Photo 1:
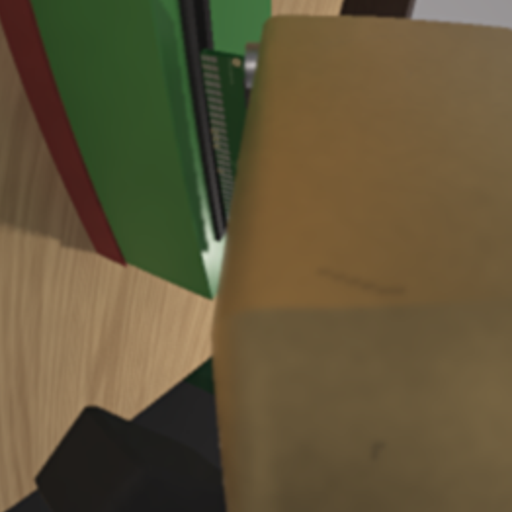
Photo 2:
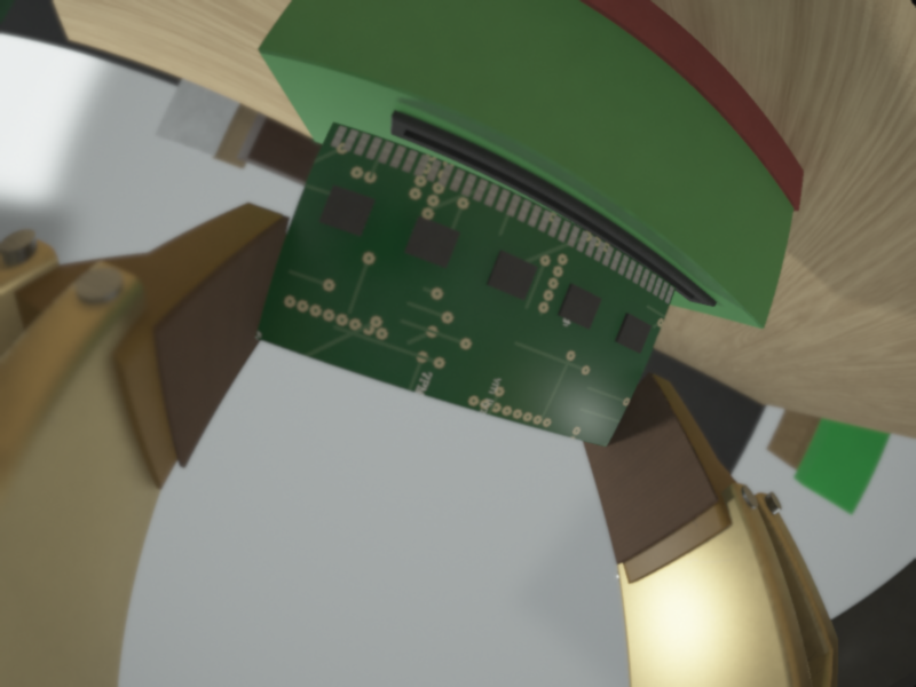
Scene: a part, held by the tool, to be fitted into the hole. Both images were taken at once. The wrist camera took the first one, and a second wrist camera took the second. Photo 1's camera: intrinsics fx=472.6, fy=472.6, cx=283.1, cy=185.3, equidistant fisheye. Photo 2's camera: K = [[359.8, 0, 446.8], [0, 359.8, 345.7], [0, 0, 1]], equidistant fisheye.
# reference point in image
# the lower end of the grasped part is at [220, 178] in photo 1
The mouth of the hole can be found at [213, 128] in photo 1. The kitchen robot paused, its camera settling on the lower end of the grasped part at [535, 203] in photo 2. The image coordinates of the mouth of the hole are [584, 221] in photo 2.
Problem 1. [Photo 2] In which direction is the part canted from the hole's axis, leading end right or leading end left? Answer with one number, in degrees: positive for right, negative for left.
-1

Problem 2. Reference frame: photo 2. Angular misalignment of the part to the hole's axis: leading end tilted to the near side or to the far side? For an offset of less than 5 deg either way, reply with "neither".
neither

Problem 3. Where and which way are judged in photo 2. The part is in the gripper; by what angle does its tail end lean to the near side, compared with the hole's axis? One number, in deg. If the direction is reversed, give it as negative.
-1

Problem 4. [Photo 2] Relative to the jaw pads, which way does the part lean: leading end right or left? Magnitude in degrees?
Left, 2 deg

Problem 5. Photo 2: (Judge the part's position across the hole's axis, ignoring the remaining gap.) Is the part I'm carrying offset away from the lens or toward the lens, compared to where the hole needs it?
It's offset toward the lens.

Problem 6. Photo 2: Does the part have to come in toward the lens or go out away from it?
out

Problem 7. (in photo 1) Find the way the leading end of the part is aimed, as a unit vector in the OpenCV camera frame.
[-0.92, -0.27, 0.30]

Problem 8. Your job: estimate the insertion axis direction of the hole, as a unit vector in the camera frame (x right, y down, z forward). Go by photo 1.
[-0.92, -0.29, 0.28]

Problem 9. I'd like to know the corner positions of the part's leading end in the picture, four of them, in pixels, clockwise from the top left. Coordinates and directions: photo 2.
[341, 123], [672, 284], [667, 283], [342, 127]

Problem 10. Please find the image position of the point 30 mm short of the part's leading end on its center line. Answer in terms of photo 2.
[469, 367]

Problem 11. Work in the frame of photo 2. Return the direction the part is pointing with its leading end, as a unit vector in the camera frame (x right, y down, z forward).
[0.36, -0.92, -0.17]

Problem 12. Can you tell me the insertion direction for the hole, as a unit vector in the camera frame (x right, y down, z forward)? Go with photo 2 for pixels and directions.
[0.39, -0.91, -0.17]

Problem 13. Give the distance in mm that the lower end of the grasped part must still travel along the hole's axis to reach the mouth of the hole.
3.0 mm

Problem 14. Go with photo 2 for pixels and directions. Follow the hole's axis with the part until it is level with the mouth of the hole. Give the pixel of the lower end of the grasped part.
[541, 188]

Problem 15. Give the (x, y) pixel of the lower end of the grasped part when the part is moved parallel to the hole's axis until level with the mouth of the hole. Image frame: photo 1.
[210, 174]
